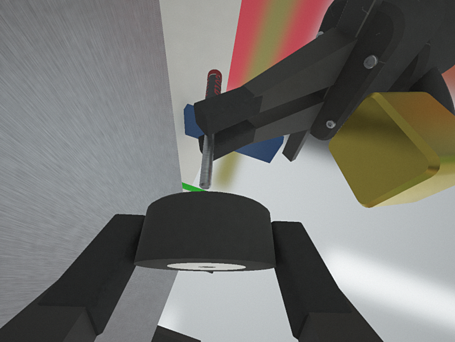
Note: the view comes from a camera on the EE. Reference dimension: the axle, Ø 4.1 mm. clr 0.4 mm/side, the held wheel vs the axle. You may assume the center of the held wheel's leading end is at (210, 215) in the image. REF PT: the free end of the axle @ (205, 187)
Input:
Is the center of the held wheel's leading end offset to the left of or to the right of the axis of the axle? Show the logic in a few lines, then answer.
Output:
Leading end at (210, 215), axle at (205, 187)
Gap along the axis ≈ 9.2 mm
Pushed straight on, it lands at (211, 188)
Its miss has a component of 6.9 px right
Scale that way ≈ 3.02 px/mm
Offset = 6.9 / 3.02 = 2.3 mm
Answer: Right

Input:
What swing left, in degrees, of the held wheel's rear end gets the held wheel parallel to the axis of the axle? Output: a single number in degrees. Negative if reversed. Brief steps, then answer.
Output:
Leading end at (210, 215)
10 mm back along its center line: (208, 250)
If it were straight, that would be at (207, 250)
The difference has a component of 0.2 px right
At about 3.62 px/mm, that's 0.2 / 3.62 = 0.1 mm
Its rear end leans asin(0.1 / 10) = 1° that way, so its leading end points left
Answer: +1

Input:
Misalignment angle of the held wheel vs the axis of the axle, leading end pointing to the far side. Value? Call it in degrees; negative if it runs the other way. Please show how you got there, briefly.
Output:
If it were straight, the held wheel would be seen about 70° from end-on
It's seen about 72° from end-on
Its rear end leans 72 - 70 = 2° to the far side, so its leading end points to the near side
Answer: -2

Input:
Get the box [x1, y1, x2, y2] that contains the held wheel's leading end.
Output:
[147, 189, 269, 230]

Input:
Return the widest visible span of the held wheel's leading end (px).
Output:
122 px

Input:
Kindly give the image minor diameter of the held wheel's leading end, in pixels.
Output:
40 px

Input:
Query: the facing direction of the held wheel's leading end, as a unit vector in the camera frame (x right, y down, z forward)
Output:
[0.01, -0.85, 0.53]
